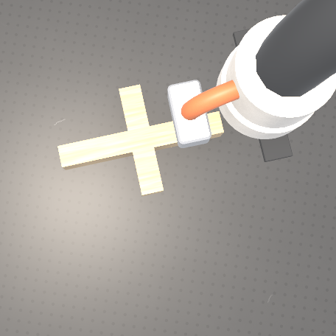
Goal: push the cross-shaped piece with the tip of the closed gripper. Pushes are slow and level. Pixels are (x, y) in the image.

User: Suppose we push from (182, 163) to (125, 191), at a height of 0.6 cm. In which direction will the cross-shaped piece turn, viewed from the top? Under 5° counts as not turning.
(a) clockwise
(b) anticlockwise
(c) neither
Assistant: a
